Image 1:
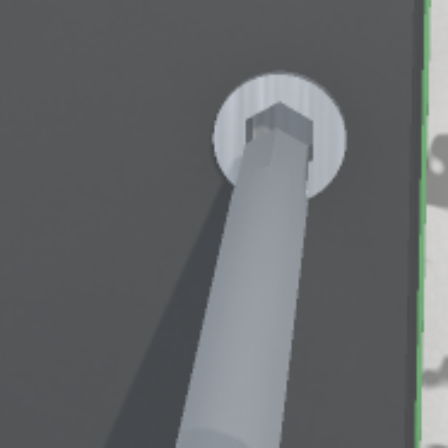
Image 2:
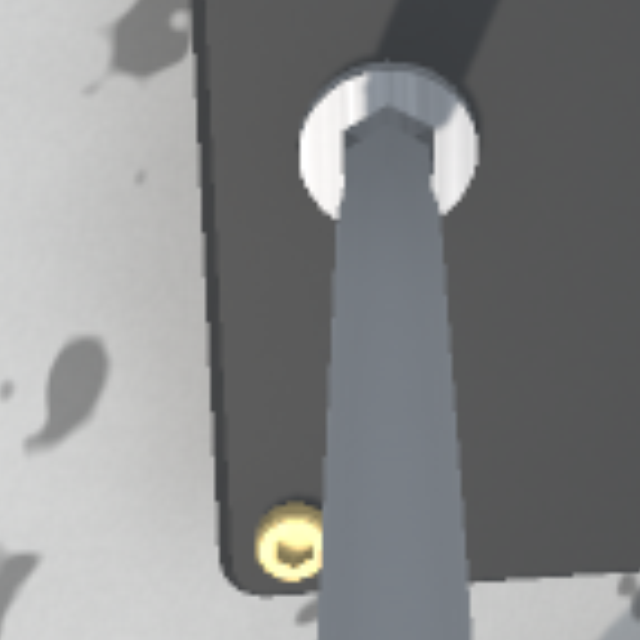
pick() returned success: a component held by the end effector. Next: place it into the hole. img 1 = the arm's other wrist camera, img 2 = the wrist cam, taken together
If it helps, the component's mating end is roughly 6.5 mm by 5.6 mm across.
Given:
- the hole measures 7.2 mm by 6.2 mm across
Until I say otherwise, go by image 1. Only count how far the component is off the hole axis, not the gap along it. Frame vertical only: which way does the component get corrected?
Toward the top
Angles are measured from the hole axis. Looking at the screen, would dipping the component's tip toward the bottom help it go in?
Yes
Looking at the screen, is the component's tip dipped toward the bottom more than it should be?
No
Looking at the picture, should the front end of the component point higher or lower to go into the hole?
lower
